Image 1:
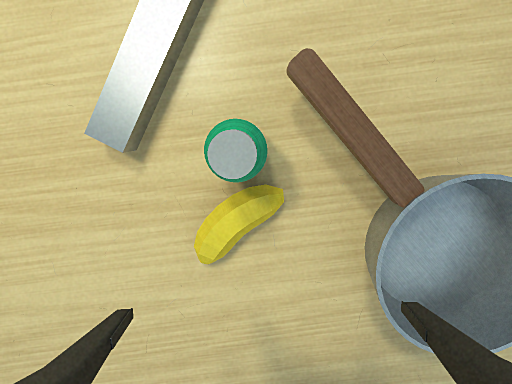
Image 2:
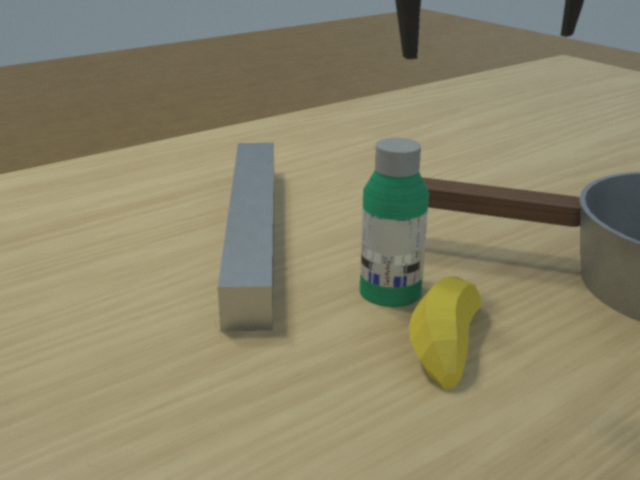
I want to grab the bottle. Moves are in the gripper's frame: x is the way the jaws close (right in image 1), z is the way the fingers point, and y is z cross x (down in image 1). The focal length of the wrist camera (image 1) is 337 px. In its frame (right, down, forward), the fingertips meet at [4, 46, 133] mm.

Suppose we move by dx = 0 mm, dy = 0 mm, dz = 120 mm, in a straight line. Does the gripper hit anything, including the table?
No.

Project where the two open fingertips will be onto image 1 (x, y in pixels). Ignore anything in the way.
[191, 226] and [333, 222]

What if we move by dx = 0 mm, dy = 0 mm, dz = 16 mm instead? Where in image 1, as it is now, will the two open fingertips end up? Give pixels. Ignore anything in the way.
[146, 293] and [385, 286]

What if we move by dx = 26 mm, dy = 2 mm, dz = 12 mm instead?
[202, 300] and [448, 293]

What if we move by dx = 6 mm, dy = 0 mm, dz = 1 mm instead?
[149, 312] and [416, 305]

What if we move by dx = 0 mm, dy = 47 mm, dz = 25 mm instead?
[160, 372] and [374, 367]

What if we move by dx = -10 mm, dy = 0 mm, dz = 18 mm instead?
[126, 291] and [361, 285]

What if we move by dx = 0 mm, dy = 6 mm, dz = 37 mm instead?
[159, 284] and [369, 279]

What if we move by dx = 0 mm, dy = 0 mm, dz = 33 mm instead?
[156, 277] and [372, 271]
